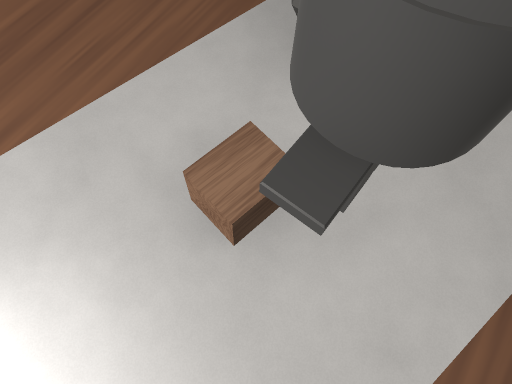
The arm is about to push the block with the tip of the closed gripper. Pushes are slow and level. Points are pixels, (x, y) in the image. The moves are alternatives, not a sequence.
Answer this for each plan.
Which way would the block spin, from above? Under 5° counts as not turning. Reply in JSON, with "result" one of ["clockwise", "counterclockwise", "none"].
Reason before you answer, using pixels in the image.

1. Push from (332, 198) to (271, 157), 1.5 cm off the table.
Center of mass: (242, 184)
Looking along the push, its line passes 2.0 cm right of the center of mass.
Pushing on the right turns it counterclockwise.
Answer: {"result": "counterclockwise"}

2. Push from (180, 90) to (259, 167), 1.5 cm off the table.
Center of mass: (242, 184)
Looking along the push, its line passes 1.2 cm left of the center of mass.
Pushing on the left turns it clockwise.
Answer: {"result": "clockwise"}

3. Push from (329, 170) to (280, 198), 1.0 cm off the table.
Center of mass: (242, 184)
Looking along the push, its line passes 1.3 cm left of the center of mass.
Pushing on the left turns it clockwise.
Answer: {"result": "clockwise"}

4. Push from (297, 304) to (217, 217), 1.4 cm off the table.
Center of mass: (242, 184)
Looking along the push, its line passes 1.9 cm left of the center of mass.
Pushing on the left turns it clockwise.
Answer: {"result": "clockwise"}

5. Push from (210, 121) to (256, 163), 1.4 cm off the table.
Center of mass: (242, 184)
Looking along the push, its line passes 1.3 cm left of the center of mass.
Pushing on the left turns it clockwise.
Answer: {"result": "clockwise"}
